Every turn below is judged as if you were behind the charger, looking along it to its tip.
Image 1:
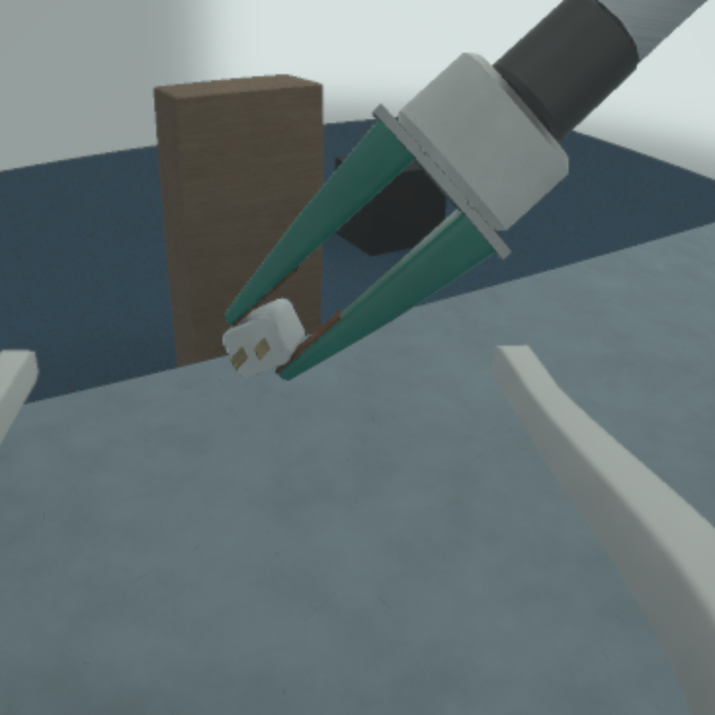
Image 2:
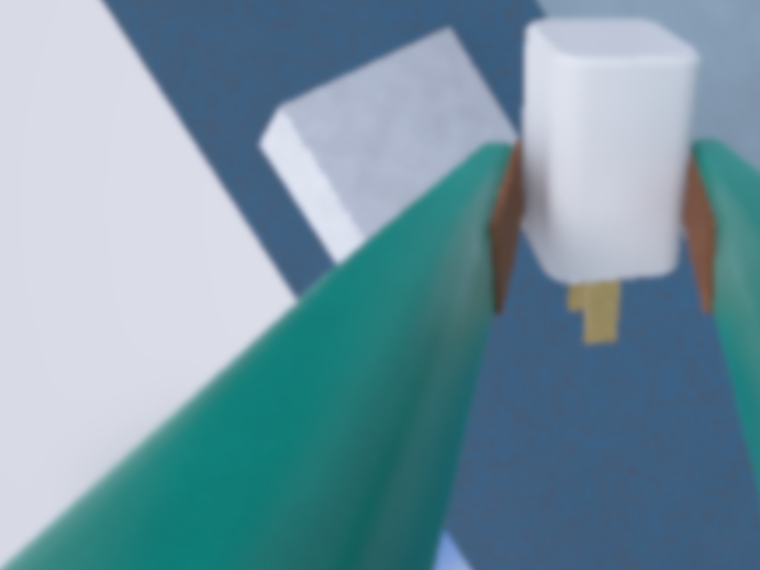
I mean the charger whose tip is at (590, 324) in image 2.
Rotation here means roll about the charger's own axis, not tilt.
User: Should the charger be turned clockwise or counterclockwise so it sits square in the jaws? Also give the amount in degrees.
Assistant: Clockwise, 17°
